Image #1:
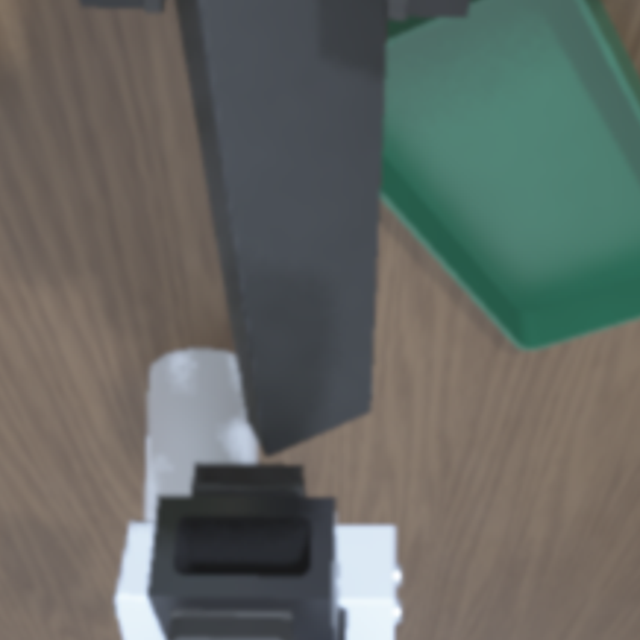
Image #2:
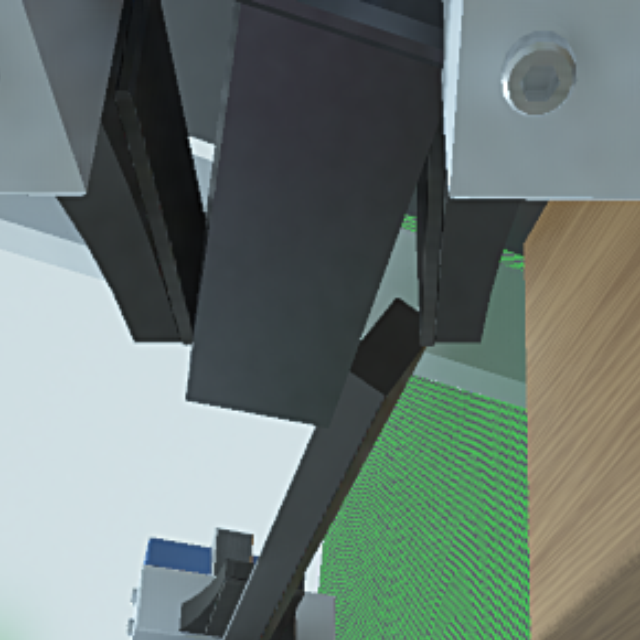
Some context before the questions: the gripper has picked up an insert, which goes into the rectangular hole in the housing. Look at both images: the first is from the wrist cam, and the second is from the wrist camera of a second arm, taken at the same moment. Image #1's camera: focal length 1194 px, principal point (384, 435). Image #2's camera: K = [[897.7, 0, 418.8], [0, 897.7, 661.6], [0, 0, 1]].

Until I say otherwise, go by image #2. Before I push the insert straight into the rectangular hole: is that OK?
No. Tilt the insert's rear end 3° to the right, pivoting on its leading end. Roll it 28° clockwise, as seen from its rear end. Shift the insert 14.6 mm to the left and 11.8 mm toward the viewer. Then guide it straight in.

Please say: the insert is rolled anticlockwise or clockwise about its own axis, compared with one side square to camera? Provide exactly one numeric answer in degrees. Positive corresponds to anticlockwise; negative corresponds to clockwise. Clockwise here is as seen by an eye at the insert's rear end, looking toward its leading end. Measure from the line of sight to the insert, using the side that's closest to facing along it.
+8
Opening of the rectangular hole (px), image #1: (243, 545)
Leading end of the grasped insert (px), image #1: (309, 415)
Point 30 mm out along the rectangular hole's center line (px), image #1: (221, 439)
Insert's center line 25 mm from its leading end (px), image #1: (303, 321)
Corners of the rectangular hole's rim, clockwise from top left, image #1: (177, 515), (312, 517), (310, 577), (171, 575)
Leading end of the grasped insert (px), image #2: (391, 344)
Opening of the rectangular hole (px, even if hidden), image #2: (263, 327)
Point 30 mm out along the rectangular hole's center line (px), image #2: (227, 487)
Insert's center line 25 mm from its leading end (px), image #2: (334, 462)
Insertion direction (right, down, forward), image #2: [0.32, -0.42, -0.85]
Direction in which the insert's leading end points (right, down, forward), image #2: [0.37, -0.41, -0.84]
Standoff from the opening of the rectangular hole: 6.4 mm
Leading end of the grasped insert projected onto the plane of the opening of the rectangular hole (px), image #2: (407, 306)
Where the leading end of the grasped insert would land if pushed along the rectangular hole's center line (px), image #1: (310, 437)

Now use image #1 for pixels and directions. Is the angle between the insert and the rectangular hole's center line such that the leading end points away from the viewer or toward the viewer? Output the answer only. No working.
Away

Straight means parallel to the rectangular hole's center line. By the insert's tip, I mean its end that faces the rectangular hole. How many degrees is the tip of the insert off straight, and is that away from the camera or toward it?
3°, away from the camera

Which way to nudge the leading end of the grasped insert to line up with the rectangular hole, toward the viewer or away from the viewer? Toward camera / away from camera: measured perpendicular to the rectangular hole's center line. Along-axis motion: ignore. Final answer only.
Toward

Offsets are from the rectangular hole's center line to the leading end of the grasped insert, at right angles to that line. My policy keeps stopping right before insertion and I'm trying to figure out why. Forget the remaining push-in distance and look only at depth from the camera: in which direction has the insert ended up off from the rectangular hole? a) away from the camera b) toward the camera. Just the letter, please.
a
